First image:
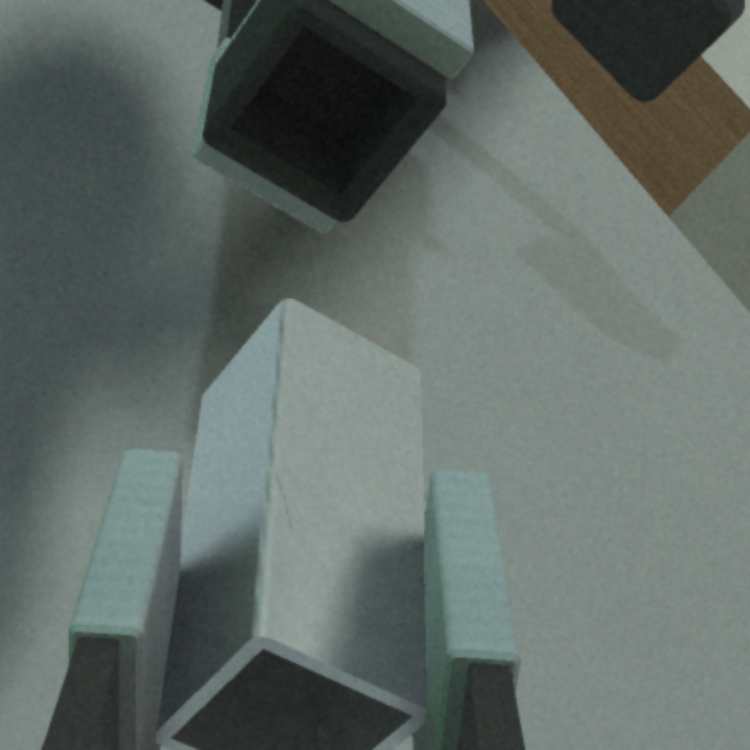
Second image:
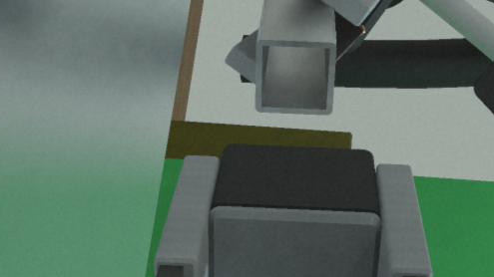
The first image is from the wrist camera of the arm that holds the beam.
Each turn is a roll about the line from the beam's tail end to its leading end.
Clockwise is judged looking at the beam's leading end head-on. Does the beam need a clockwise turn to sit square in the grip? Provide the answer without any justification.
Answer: Yes

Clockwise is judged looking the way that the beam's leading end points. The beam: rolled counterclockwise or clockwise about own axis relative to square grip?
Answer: Clockwise

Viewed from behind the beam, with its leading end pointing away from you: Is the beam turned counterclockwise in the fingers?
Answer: No

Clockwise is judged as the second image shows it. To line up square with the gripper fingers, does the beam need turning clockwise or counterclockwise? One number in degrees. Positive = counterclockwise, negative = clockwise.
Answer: -30.7

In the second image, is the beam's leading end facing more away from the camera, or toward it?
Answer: Toward
